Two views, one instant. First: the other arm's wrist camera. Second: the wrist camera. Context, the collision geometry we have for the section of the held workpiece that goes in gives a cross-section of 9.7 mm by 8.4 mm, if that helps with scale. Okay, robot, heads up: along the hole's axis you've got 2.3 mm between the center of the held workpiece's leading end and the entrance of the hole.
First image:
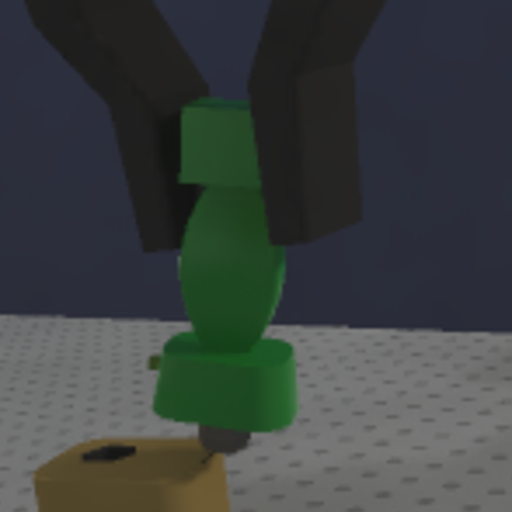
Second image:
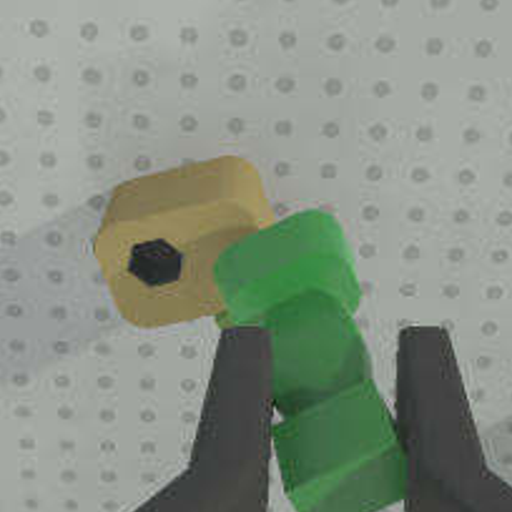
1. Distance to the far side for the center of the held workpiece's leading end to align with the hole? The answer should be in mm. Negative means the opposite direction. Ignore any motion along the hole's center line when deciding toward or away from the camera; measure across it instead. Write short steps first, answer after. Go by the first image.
The first image: leading end at (223, 444), hole at (108, 453)
The second image: leading end at (277, 244), hole at (155, 263)
Let g be the gap along the axis, d the offset away from the first image's camera, and s the offset to the right in the first image
s ≈ 21.7 mm
In the first image it looks -1.5 mm out along the axis: 0.96 g + 0.28 d - 0.01 s = -1.5
In the second image it looks 21.7 mm across the axis (right is positive): -0.84 d + 0.53 s = 21.7
Solving: g = 2.2 mm, d = -12.1 mm
Answer: 12.1
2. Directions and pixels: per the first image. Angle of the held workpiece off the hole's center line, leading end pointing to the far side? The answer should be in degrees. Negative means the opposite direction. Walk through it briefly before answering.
If it were straight, the held workpiece would be seen about 74° from end-on
It's seen about 66° from end-on
Its back end leans 74 - 66 = 8° to the near side, so its leading end points to the far side
Answer: 8
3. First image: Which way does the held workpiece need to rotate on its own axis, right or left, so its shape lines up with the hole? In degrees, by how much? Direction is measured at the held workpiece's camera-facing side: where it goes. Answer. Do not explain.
Left, 7°
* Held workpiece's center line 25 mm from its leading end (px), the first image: (229, 314)
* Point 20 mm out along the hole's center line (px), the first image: (94, 354)
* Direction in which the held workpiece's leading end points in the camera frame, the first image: [-0.01, 0.91, 0.41]
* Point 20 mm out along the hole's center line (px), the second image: (139, 328)
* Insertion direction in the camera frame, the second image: [-0.01, -0.40, 0.92]
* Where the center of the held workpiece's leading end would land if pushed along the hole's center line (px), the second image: (277, 237)
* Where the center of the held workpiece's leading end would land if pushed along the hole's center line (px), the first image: (225, 456)
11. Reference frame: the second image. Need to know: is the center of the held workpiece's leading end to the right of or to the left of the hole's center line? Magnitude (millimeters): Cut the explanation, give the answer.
Right, 22.8 mm
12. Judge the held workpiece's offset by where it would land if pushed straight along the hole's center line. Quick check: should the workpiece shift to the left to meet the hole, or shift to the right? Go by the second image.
It should shift to the left.
